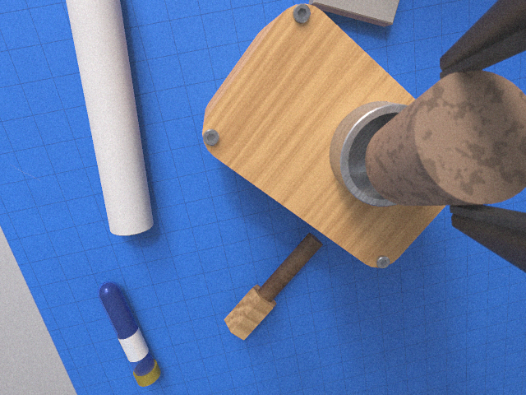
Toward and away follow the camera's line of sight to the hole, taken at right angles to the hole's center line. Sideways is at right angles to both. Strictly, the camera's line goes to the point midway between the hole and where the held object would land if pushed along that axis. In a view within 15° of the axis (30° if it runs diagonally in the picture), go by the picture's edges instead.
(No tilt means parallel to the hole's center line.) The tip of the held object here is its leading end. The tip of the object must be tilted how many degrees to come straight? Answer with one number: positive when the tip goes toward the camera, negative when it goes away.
+10.9°
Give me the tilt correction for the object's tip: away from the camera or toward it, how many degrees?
Toward the camera, 10.9°
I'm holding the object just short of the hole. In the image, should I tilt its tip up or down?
Up
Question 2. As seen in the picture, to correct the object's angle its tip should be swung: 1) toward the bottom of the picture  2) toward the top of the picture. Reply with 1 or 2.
2
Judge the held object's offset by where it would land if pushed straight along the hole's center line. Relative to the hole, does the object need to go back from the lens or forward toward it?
Forward toward the lens, 1 mm.
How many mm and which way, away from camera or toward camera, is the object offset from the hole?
1 mm away from the camera.
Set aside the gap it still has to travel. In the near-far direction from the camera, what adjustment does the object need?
Move it nearer the camera.
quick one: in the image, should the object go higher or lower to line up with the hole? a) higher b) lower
b
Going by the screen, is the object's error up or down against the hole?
The error is up on the screen.
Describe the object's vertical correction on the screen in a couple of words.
Move it down
